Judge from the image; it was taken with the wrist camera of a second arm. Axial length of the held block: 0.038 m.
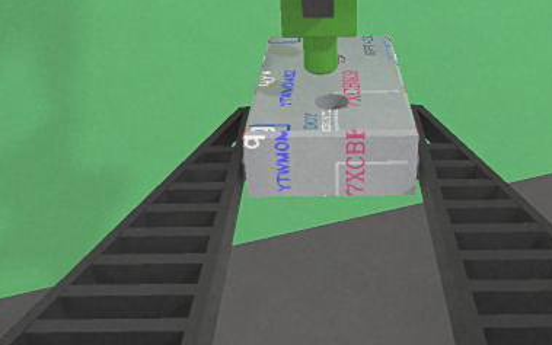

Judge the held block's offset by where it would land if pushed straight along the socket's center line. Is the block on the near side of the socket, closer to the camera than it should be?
Yes
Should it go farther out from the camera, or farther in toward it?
Farther out from the camera, 4 mm.
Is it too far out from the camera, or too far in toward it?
Too far in toward the camera, 4 mm.
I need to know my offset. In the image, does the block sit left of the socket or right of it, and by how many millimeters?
Left of it, 2 mm
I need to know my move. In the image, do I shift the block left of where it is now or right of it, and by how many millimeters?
Right of it, 2 mm
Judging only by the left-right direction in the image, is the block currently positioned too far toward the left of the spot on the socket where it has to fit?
Yes
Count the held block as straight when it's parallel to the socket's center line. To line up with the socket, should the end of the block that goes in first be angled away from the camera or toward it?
away
